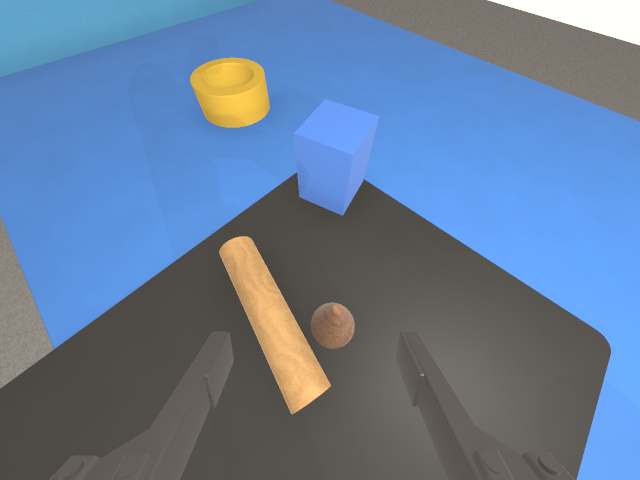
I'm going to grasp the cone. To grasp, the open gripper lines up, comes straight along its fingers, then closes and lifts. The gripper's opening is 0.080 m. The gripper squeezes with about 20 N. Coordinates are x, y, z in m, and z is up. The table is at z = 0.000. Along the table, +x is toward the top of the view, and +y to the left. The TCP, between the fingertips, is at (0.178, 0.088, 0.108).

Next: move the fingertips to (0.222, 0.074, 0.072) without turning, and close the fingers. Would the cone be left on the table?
Yes.
